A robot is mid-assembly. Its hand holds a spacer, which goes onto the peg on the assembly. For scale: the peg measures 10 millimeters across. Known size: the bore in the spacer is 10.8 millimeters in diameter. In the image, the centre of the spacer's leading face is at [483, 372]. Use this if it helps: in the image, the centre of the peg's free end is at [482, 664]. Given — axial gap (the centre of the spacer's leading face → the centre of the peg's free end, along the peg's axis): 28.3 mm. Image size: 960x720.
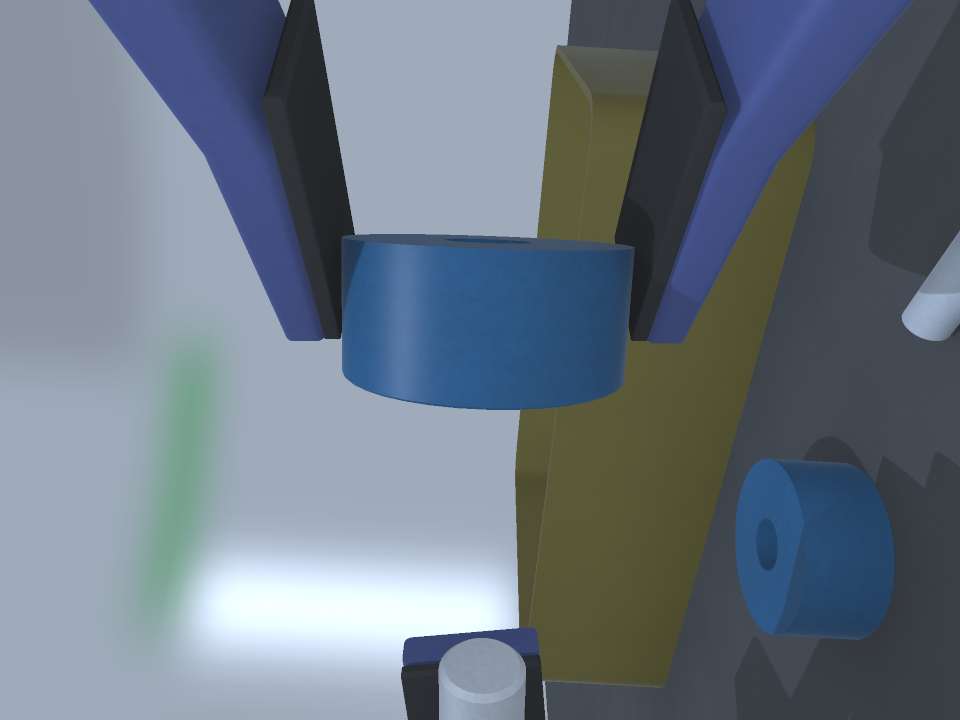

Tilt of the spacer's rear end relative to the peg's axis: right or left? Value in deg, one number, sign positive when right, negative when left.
1
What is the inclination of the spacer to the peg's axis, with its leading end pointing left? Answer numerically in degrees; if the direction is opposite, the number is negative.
1
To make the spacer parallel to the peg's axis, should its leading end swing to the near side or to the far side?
Far side
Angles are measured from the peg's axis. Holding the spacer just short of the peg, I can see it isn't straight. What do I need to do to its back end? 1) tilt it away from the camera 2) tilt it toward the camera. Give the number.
2
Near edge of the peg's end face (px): [482, 693]
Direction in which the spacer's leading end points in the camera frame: [-0.04, 0.98, 0.21]
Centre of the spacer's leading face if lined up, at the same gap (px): [486, 440]
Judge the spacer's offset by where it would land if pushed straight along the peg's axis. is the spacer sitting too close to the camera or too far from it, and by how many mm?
too far from the camera, 20 mm
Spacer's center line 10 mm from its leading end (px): [486, 293]
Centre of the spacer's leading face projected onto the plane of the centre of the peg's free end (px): [480, 560]
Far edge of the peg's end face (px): [482, 637]
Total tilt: 7°
